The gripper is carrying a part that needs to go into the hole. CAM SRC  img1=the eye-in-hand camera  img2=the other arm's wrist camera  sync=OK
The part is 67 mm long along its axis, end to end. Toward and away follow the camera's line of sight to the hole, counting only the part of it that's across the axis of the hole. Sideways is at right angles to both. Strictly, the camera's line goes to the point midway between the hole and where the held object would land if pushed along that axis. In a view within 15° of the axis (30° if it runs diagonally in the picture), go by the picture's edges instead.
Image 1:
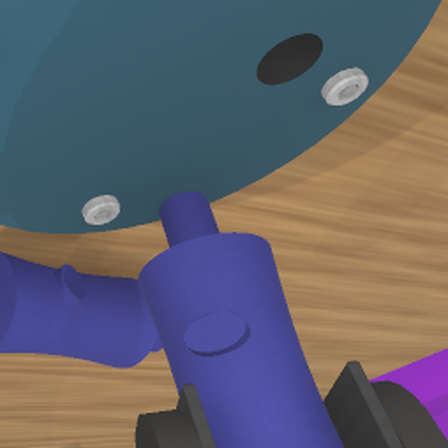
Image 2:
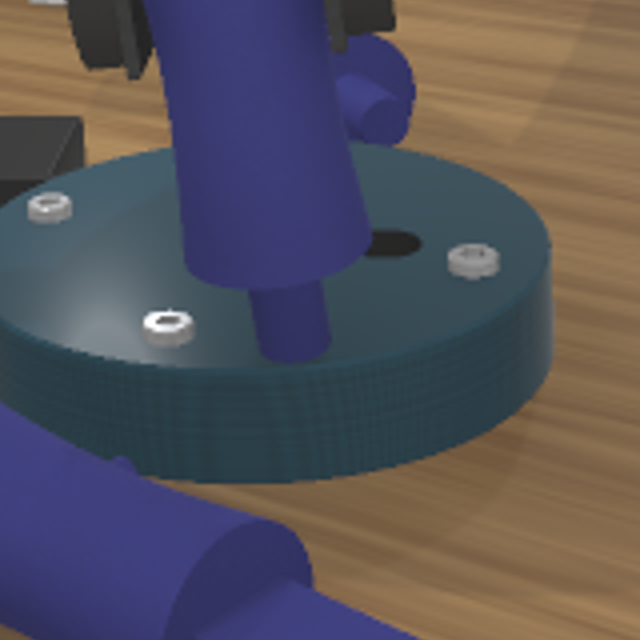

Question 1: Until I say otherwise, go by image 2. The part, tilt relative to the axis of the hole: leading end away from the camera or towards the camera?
away

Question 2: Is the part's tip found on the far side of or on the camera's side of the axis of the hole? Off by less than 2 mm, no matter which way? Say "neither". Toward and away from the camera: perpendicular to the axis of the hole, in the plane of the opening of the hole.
camera's side

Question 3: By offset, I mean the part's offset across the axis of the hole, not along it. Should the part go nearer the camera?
No

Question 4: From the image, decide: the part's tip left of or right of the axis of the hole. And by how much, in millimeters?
left, 11 mm
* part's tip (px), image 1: (182, 204)
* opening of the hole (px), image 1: (289, 60)
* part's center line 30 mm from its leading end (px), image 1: (240, 377)
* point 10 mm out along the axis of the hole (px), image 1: (326, 113)
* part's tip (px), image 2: (295, 345)
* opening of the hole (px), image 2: (385, 244)
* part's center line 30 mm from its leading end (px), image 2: (250, 89)
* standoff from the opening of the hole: 1 mm
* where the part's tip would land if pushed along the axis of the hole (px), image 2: (295, 350)
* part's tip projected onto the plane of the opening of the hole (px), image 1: (181, 202)

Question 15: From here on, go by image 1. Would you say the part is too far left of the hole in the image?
Yes

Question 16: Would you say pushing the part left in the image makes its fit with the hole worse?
Yes
